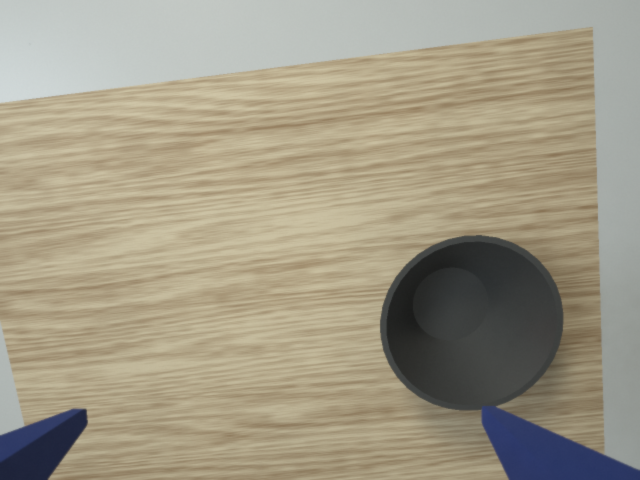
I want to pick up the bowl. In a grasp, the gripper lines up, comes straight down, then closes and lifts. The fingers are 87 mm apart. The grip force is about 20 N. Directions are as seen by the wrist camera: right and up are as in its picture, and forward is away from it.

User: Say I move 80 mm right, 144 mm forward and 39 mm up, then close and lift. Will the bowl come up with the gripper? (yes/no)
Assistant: no

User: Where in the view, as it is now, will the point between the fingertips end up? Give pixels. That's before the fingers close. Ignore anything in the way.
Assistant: [449, 238]

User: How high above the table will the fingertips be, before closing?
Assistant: 36 mm
